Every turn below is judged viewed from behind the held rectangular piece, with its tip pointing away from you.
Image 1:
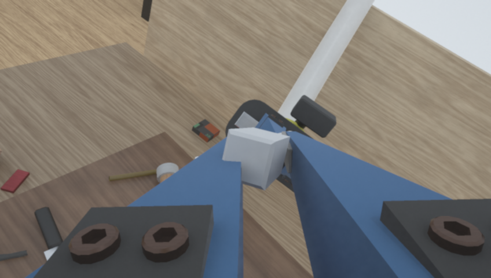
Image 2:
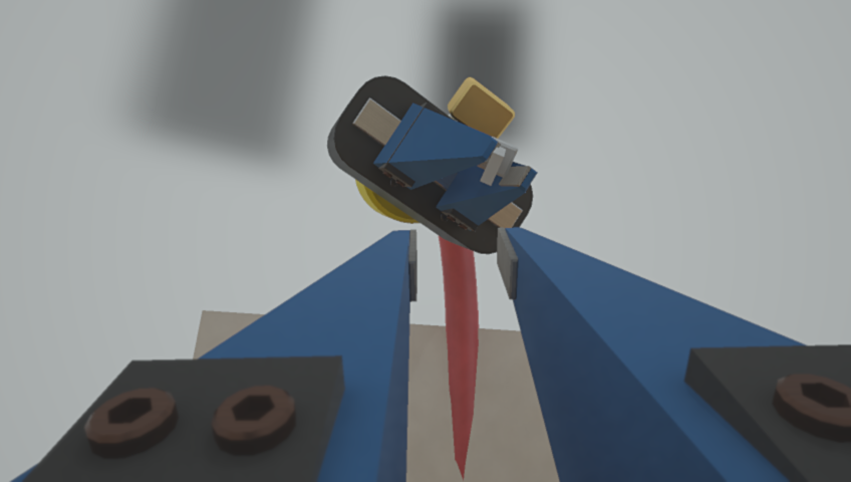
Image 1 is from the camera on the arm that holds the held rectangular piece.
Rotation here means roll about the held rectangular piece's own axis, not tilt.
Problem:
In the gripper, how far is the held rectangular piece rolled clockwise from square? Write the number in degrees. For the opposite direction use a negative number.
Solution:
14
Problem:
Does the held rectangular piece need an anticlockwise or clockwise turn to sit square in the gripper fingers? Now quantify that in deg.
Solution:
anticlockwise, 14°
